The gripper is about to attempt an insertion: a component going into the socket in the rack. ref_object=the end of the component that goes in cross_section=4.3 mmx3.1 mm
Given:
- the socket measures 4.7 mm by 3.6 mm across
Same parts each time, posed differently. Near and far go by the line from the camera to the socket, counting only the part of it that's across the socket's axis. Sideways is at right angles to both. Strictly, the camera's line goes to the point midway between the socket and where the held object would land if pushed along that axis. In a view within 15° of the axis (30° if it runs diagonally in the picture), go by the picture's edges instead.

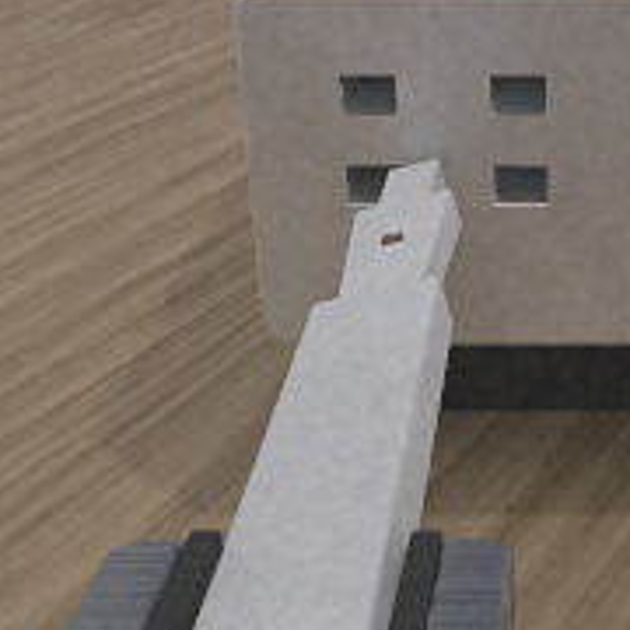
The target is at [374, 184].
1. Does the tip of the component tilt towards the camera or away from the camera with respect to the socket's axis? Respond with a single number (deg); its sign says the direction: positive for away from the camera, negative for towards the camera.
2
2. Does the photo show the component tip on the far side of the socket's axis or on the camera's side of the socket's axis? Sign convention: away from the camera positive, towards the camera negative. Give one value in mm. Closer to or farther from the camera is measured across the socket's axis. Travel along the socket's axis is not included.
-2.4
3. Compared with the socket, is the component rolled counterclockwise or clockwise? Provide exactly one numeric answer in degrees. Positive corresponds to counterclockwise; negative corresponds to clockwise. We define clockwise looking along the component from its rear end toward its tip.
14
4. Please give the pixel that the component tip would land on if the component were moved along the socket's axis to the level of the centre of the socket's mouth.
[420, 176]
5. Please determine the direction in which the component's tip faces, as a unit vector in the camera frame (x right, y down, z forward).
[-0.04, -0.35, 0.94]
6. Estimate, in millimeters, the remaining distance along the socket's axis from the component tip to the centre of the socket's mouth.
1.1 mm

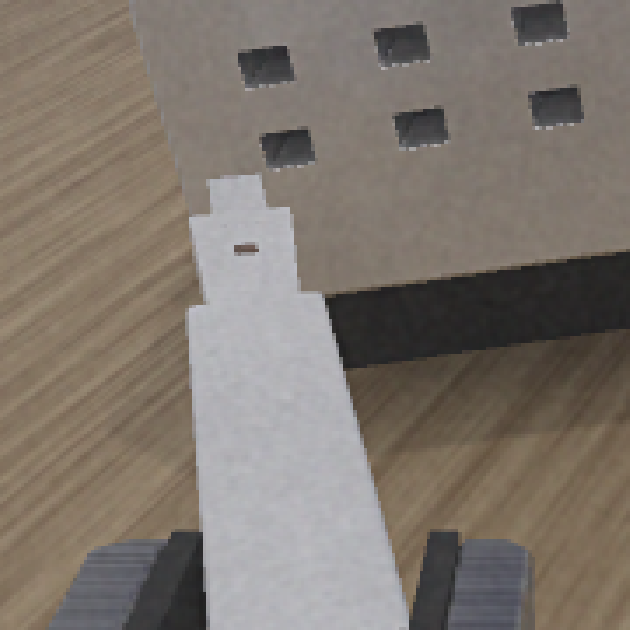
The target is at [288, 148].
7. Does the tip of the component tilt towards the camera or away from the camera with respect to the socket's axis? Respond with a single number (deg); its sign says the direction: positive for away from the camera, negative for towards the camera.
11
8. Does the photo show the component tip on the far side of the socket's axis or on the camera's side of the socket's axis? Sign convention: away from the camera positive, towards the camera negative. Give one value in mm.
-0.5
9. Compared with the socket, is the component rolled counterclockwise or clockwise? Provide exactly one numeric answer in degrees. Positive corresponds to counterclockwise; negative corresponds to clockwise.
-9
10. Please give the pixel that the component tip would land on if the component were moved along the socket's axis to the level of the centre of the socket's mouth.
[271, 133]
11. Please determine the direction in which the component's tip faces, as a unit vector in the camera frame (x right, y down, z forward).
[-0.28, -0.33, 0.90]
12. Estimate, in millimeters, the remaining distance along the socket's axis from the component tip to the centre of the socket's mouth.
14.4 mm

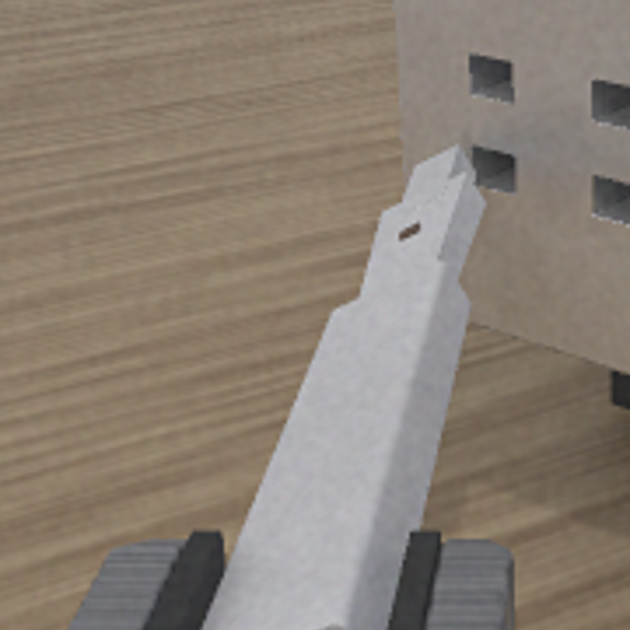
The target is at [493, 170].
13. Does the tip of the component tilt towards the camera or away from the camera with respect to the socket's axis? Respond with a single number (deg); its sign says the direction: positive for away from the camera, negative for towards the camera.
31
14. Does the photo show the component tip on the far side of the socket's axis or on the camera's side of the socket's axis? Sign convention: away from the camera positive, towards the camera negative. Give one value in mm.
3.6
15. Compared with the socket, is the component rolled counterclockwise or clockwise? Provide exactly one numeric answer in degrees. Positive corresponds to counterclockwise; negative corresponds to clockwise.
27
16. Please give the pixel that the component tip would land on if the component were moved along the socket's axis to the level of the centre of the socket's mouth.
[458, 164]
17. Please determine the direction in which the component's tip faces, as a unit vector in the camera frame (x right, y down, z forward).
[0.00, -0.37, 0.93]
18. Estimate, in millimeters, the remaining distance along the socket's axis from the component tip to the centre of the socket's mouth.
1.6 mm

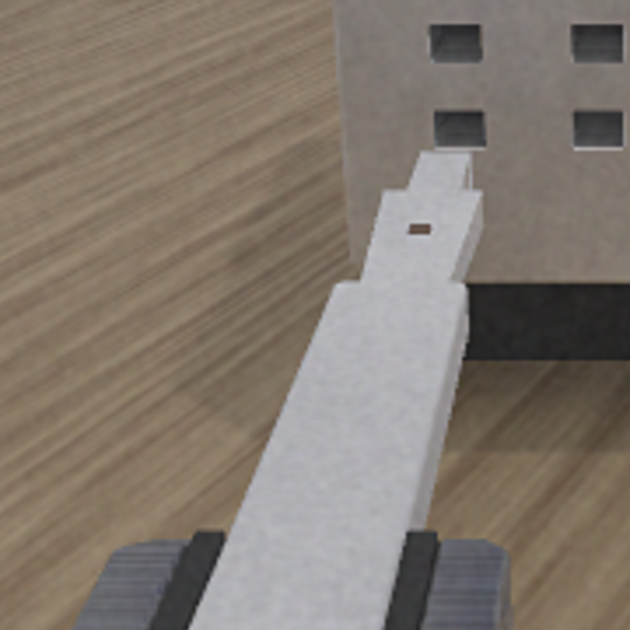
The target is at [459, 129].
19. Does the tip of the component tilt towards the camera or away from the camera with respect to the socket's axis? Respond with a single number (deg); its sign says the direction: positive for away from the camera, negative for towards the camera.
0
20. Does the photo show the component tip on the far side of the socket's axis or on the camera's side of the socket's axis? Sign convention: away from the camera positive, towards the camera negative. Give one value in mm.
0.0
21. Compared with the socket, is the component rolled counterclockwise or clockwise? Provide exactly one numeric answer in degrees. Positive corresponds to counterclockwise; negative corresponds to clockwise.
0
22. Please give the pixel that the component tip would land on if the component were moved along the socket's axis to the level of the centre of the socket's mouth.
[459, 129]
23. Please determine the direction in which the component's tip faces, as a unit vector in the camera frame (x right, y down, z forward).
[0.00, -0.37, 0.93]
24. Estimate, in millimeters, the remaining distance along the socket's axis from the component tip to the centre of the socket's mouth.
10.5 mm
